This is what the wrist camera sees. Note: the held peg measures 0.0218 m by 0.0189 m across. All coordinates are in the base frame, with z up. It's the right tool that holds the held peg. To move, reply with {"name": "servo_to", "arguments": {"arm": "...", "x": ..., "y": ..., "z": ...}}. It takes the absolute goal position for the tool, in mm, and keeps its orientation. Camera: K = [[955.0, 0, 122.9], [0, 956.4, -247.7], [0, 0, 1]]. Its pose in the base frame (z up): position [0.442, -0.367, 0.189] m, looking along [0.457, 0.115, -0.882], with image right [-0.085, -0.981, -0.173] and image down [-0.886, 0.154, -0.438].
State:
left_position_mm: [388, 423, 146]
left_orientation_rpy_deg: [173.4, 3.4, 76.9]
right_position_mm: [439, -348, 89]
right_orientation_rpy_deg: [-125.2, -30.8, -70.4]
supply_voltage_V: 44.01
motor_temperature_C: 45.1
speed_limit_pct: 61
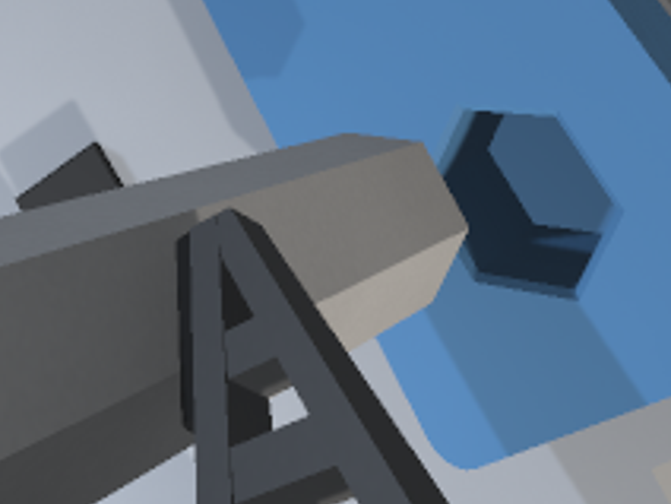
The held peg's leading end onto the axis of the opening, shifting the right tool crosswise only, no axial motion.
{"name": "servo_to", "arguments": {"arm": "right", "x": 437, "y": -359, "z": 95}}
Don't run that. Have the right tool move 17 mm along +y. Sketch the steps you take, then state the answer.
Now at [439, -348, 89]
Move by [0, 17, 0]
x: 439 + 0 = 439
y: -348 + 17 = -331
z: 89 + 0 = 89
Answer: {"name": "servo_to", "arguments": {"arm": "right", "x": 439, "y": -331, "z": 89}}
